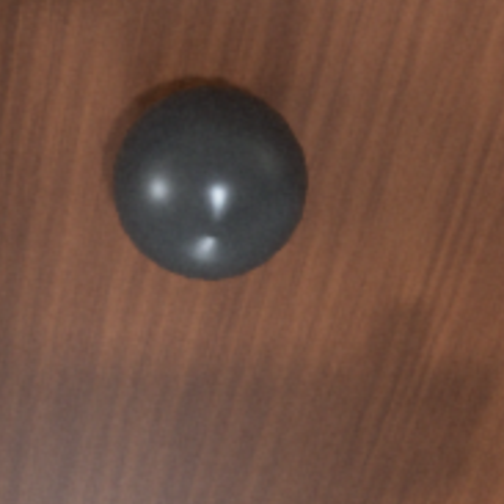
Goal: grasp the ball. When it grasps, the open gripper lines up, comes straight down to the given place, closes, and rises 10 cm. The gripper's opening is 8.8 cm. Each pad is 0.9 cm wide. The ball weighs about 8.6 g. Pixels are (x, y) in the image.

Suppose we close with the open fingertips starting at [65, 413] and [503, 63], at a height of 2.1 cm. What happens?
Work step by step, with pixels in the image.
Way in: clear.
The fingers overlap it by 0.7 cm from their tips.
They meet a corner or a slope.
That's too steep for friction to hold.
Answer: It slips out of the fingers as they lift.
